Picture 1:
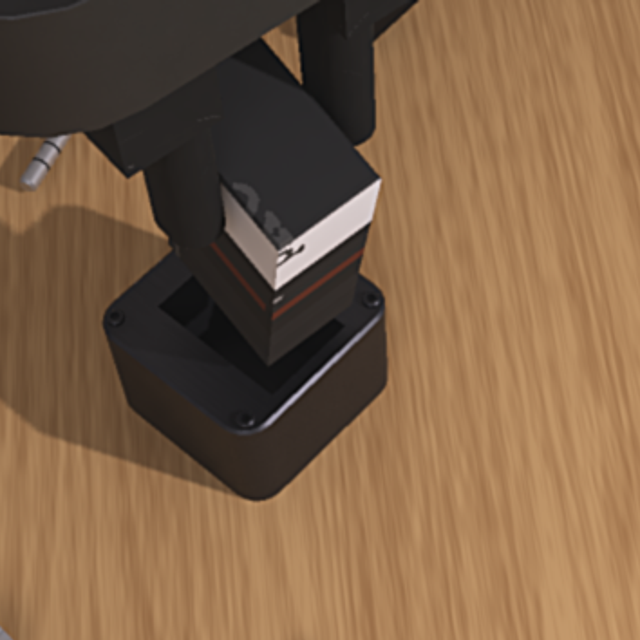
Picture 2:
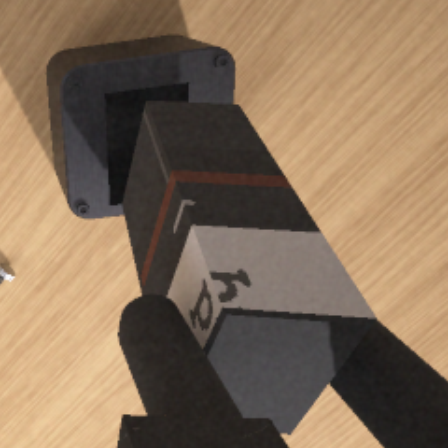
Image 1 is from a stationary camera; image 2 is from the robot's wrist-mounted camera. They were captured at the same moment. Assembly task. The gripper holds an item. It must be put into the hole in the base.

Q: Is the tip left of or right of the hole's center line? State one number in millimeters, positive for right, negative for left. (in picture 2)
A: 5.4
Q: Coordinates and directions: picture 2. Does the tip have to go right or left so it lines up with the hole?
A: left
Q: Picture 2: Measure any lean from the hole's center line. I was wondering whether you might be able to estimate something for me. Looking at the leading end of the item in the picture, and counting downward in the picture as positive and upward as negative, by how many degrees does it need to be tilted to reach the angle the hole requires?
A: +16°
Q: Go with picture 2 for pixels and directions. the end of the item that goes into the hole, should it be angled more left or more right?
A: left
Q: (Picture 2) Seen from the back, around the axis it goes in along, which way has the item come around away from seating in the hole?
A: Clockwise
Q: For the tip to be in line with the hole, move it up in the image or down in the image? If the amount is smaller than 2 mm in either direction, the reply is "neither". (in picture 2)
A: neither
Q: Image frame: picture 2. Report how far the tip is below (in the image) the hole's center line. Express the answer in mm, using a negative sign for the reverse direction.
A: -0.8
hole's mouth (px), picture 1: [250, 316]
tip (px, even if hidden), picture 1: [259, 275]
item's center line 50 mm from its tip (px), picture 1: [264, 204]
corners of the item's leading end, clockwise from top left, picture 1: [173, 246], [251, 191], [346, 305], [268, 362]
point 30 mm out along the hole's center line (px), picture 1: [240, 253]
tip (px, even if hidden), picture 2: [175, 156]
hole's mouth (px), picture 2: [147, 147]
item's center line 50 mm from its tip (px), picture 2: [215, 259]
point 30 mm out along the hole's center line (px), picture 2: [175, 175]
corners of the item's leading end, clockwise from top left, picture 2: [148, 101], [234, 105], [199, 205], [124, 201]
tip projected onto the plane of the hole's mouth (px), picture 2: [162, 145]
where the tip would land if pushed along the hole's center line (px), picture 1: [264, 303]
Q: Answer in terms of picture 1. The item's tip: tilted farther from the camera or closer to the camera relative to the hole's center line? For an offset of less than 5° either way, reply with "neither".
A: farther
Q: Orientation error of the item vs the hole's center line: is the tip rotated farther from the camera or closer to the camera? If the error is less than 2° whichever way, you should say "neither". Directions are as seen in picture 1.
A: farther
